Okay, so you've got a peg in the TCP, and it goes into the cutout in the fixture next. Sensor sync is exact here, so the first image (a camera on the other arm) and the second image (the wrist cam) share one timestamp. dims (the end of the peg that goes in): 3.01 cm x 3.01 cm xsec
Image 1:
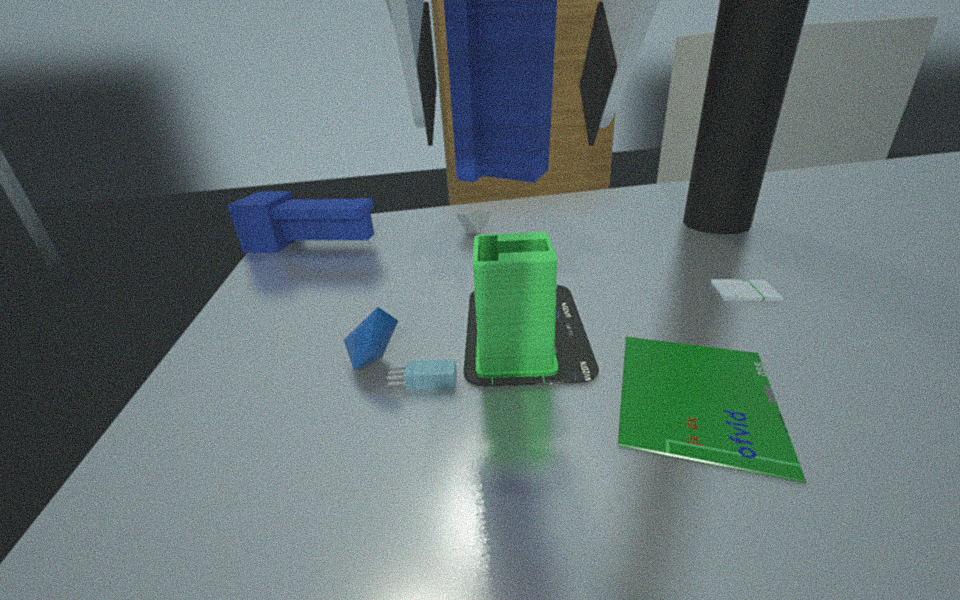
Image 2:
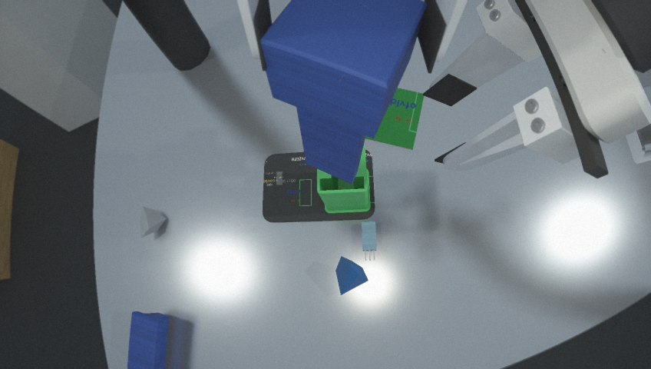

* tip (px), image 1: (507, 173)
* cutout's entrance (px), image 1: (512, 246)
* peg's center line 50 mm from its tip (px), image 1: (506, 28)
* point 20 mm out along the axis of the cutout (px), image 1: (511, 201)
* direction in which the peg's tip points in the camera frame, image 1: [0.04, 0.82, 0.58]
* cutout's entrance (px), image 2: (341, 168)
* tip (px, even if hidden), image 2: (339, 153)
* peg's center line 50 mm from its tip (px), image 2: (342, 112)
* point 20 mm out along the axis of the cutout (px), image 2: (338, 158)
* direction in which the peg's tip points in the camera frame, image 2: [0.01, 0.31, 0.95]
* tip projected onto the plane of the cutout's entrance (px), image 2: (343, 170)
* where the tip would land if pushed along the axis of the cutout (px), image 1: (509, 247)
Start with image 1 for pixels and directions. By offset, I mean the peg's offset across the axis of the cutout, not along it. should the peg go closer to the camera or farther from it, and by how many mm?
farther from the camera, 1.4 mm
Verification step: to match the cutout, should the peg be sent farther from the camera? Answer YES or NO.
YES
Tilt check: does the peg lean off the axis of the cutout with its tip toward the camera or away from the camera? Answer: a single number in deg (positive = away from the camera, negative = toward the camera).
+7
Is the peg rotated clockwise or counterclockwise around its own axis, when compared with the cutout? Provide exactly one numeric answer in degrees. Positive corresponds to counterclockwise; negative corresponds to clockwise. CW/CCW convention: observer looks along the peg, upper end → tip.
-26
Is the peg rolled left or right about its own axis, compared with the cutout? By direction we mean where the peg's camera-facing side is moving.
left
